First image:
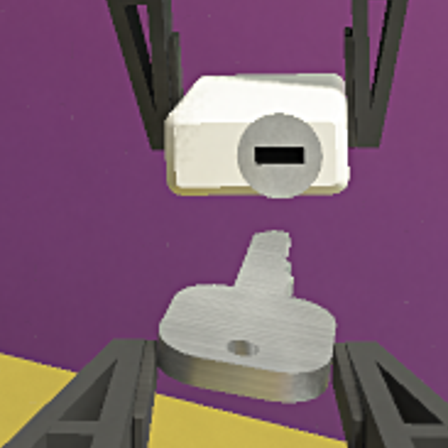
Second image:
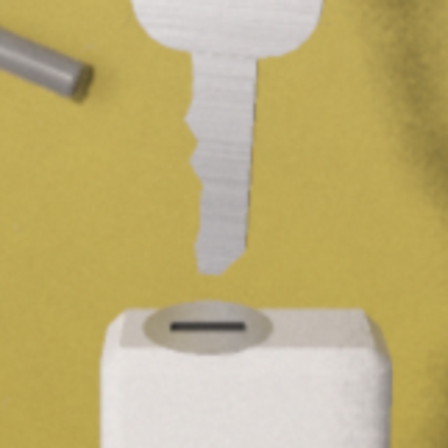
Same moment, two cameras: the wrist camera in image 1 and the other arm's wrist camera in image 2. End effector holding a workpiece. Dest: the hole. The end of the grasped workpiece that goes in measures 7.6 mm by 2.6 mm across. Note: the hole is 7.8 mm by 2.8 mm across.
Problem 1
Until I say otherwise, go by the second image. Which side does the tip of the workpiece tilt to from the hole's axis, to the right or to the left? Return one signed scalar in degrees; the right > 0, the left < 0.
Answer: -3
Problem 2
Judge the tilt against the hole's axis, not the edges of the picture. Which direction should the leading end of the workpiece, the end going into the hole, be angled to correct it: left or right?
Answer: right
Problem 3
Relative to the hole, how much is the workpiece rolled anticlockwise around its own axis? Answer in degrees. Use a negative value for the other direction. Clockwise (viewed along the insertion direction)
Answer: -9
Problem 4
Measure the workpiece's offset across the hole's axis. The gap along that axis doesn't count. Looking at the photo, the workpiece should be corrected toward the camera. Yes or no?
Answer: Yes
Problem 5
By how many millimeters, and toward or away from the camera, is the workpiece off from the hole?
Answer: 12.9 mm away from the camera.
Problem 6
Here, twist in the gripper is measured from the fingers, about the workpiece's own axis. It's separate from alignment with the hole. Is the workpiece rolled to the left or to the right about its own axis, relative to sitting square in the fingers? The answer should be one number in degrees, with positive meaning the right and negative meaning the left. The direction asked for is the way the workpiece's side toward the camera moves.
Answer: -6
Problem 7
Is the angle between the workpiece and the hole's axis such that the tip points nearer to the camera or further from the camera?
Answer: Nearer
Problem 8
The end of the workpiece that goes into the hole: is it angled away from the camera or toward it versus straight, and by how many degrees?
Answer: Toward the camera, 3°
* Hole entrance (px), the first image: (279, 155)
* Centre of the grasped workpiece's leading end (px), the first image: (279, 239)
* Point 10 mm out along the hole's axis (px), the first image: (276, 170)
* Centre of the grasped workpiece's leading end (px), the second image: (211, 270)
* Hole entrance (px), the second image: (208, 327)
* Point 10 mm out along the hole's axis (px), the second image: (207, 234)
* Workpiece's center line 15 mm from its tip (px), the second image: (219, 140)
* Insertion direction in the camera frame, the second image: [0.00, 0.99, 0.15]
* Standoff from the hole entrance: 1.2 mm
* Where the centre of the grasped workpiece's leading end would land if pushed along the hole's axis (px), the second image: (211, 280)
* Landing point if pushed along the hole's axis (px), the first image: (280, 237)
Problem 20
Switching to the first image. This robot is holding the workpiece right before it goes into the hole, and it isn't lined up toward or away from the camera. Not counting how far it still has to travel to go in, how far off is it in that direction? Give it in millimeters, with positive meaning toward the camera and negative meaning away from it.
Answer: -12.7 mm
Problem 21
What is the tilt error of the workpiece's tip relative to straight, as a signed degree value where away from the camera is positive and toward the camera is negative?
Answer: -3°
